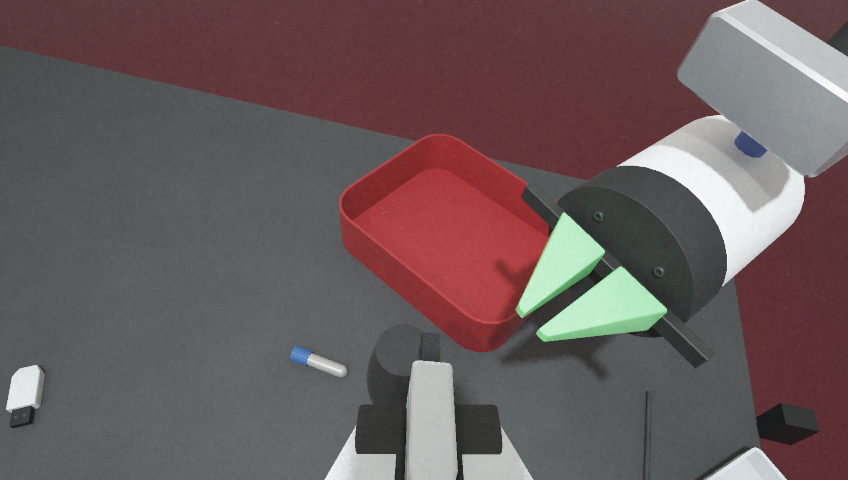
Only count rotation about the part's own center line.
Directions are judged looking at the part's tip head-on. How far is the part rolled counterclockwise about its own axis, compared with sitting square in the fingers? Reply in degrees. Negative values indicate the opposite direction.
6.7
